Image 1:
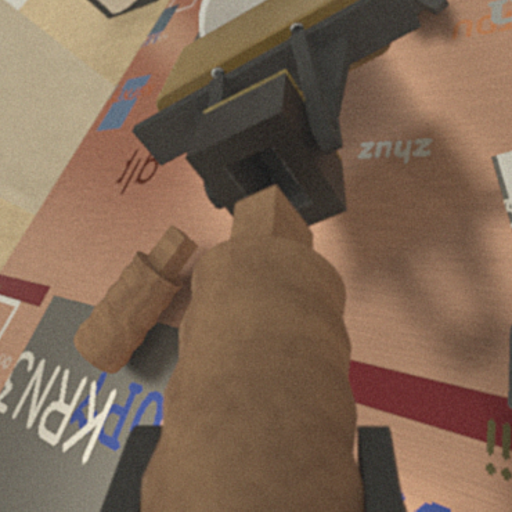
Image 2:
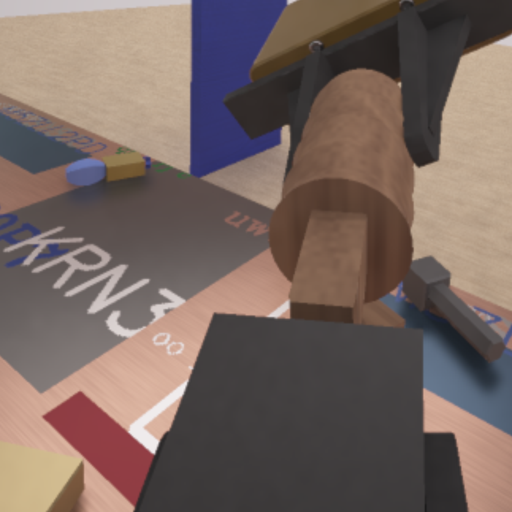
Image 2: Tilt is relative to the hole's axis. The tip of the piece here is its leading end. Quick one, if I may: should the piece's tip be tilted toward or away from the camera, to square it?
Away
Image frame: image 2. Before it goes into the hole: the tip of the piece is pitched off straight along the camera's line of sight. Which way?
Toward the lens
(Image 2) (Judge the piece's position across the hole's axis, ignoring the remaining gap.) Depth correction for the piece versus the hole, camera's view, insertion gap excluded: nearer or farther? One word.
nearer
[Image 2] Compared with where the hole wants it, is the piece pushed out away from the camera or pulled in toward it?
Pushed out
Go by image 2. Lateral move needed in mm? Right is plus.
1.3 mm
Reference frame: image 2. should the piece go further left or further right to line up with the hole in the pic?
further right
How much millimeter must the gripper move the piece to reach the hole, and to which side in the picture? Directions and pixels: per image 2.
1.3 mm to the right
